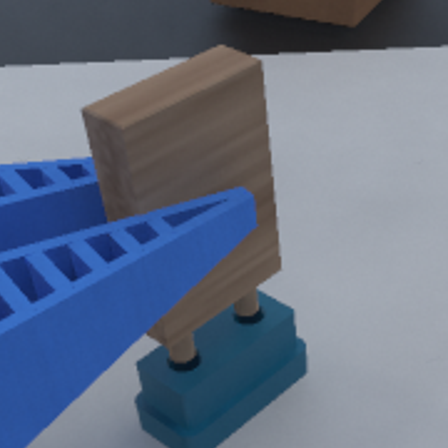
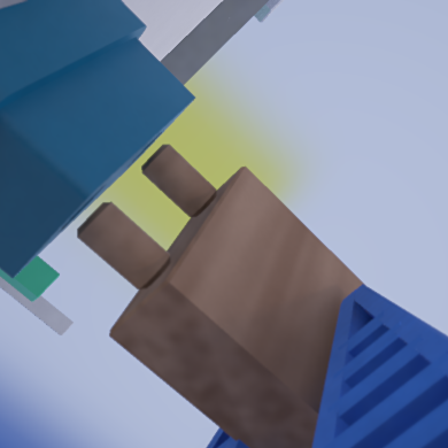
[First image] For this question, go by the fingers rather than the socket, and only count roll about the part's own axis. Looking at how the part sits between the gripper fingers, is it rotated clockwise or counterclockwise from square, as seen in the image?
Counterclockwise
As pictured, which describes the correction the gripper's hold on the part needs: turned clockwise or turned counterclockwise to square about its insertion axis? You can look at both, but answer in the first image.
It needs to be turned clockwise.
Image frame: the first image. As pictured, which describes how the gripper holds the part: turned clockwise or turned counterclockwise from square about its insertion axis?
It's held turned counterclockwise from square.
